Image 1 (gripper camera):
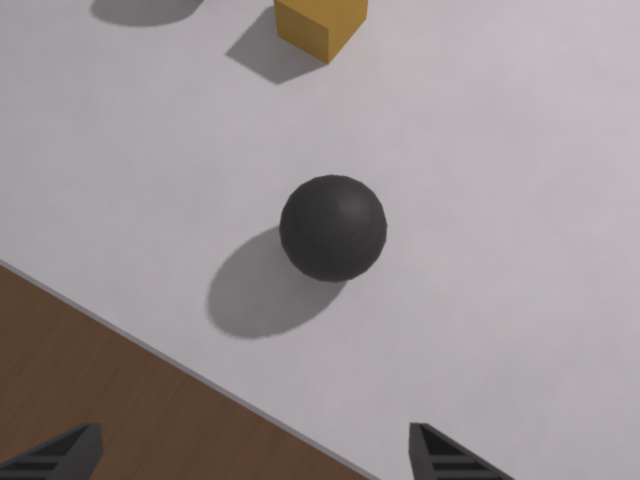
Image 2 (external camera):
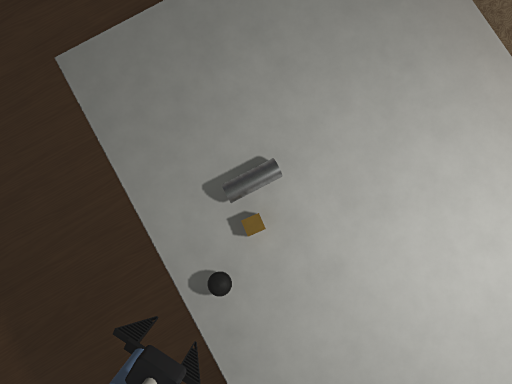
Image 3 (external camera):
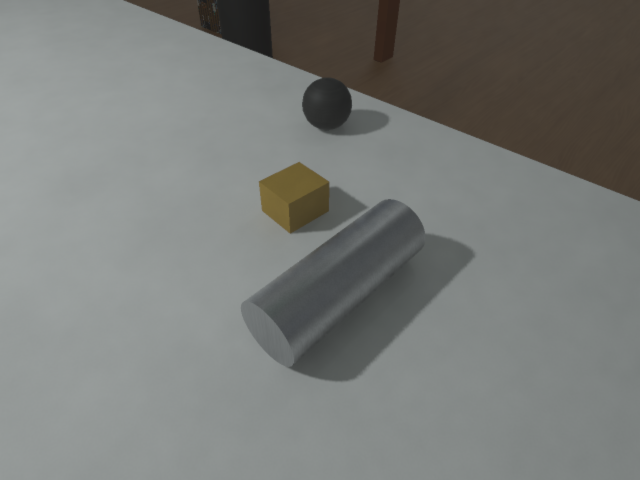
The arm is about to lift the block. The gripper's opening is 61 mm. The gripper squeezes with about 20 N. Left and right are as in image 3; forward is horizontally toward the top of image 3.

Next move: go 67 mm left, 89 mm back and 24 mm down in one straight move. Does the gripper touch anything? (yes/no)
no
